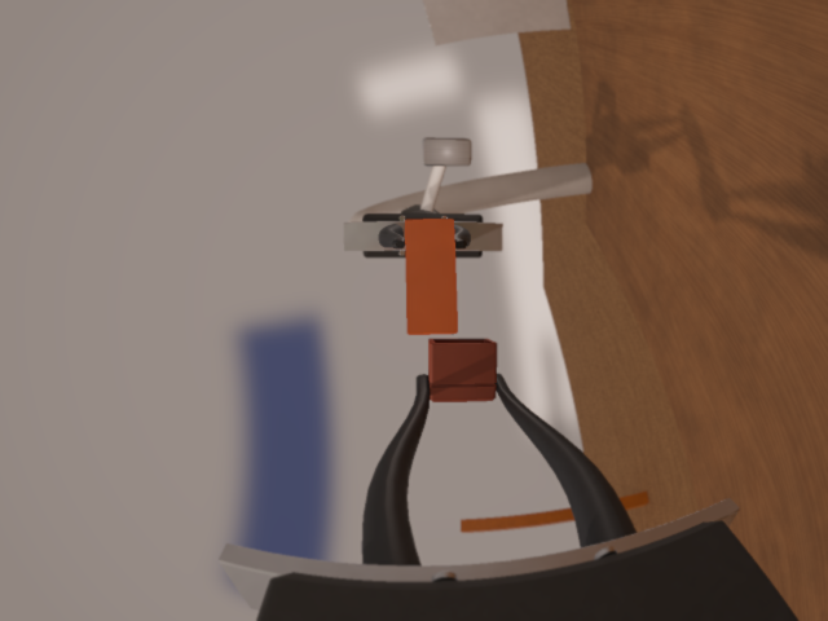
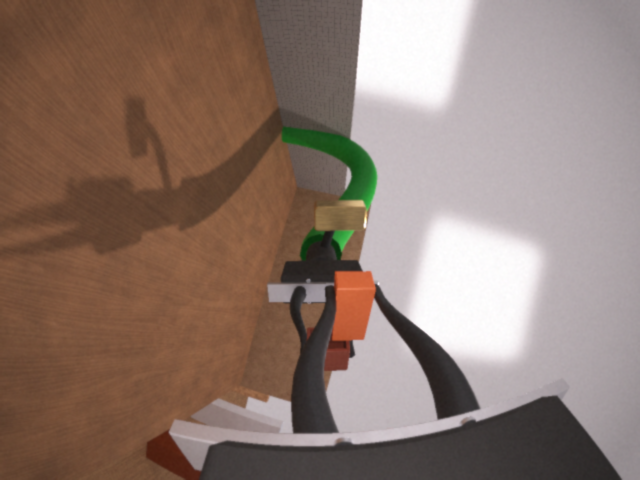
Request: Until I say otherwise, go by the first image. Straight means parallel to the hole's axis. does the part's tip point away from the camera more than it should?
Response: no

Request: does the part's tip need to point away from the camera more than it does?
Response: yes

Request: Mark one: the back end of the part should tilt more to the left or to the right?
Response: right

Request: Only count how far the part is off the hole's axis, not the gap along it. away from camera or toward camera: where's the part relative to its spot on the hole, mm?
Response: toward camera, 4 mm

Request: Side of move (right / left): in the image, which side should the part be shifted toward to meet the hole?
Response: Right

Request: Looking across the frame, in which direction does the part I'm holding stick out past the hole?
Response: To the left.

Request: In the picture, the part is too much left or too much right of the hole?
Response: Too much left
